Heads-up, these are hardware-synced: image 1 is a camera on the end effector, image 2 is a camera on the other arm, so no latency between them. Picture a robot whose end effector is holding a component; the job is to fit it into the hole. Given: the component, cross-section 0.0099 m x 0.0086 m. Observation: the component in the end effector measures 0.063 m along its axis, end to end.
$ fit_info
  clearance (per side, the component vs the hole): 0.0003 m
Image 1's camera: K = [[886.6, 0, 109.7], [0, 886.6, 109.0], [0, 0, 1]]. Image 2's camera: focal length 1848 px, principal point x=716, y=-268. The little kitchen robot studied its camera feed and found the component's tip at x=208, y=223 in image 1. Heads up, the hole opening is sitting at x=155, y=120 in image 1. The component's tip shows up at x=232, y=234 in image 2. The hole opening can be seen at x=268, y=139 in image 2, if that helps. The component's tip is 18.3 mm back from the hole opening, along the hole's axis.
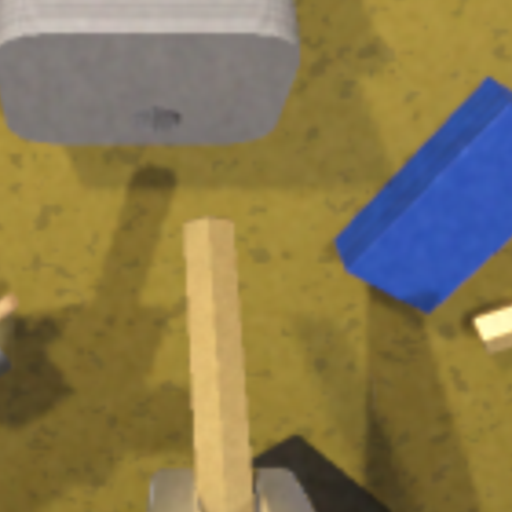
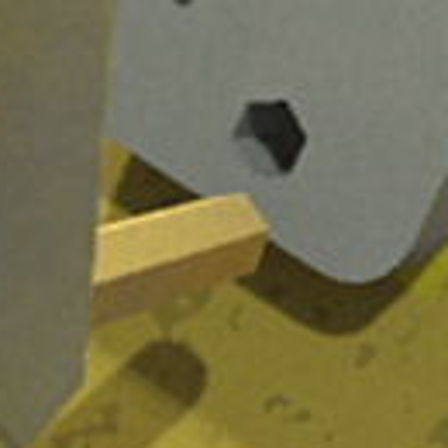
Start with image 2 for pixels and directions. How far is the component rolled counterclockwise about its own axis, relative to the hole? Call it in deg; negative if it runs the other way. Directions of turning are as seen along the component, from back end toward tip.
7

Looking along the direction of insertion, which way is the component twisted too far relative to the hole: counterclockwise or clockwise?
counterclockwise

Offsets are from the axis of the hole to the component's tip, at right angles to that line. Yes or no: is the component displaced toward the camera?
Yes

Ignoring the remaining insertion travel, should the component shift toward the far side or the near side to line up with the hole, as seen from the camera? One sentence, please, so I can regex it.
It should shift toward the far side.

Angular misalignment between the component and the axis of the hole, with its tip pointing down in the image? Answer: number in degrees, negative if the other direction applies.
-1

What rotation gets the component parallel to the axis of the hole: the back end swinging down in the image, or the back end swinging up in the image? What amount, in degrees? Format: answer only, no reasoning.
up, 1°
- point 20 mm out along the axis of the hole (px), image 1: x=158, y=223
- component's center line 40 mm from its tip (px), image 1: x=223, y=463
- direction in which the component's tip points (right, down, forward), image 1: [-0.01, -0.89, 0.45]
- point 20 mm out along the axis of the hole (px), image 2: x=178, y=157
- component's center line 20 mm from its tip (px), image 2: x=129, y=266
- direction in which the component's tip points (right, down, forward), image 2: [0.27, 0.10, 0.96]
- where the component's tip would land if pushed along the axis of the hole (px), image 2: x=311, y=212
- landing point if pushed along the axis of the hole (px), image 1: x=203, y=131

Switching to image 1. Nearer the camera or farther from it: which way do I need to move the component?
Nearer the camera.
